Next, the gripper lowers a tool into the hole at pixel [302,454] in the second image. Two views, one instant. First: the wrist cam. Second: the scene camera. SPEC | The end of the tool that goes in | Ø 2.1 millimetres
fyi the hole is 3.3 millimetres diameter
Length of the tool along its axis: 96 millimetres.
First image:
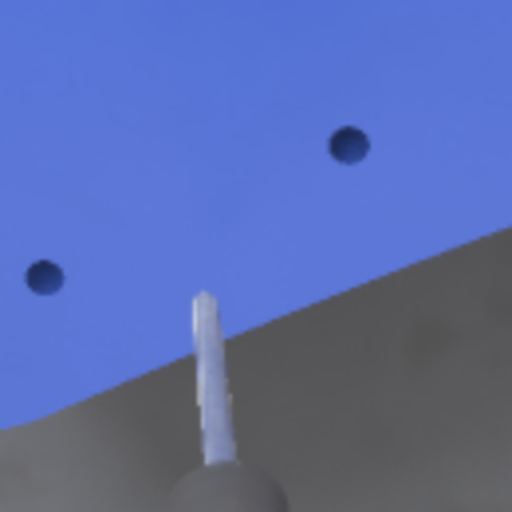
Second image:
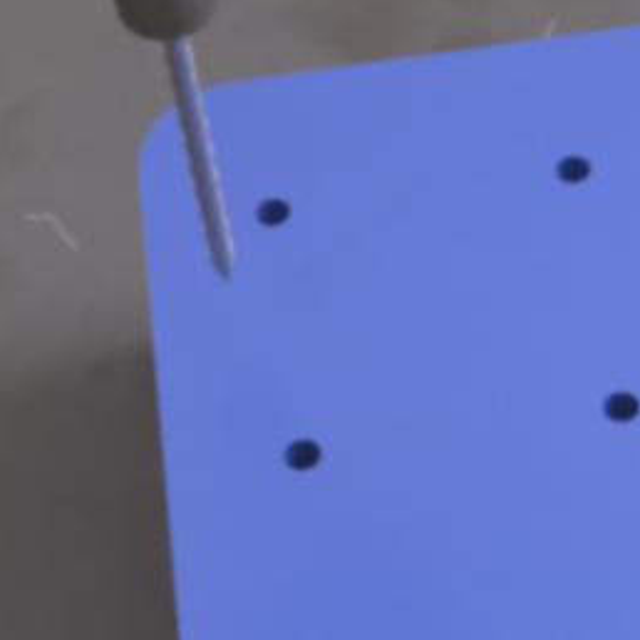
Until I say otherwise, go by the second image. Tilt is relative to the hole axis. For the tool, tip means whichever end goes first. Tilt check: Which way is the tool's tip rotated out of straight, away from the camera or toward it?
The tip is rotated 6° away from the camera.
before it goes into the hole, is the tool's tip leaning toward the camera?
no
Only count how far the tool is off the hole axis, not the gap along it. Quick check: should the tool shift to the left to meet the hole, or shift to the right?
It should shift to the right.
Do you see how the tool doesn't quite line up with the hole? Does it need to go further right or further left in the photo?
It needs to go further right.
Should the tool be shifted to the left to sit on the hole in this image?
No
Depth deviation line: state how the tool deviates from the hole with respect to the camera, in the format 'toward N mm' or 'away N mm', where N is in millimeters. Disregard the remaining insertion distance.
away 15 mm
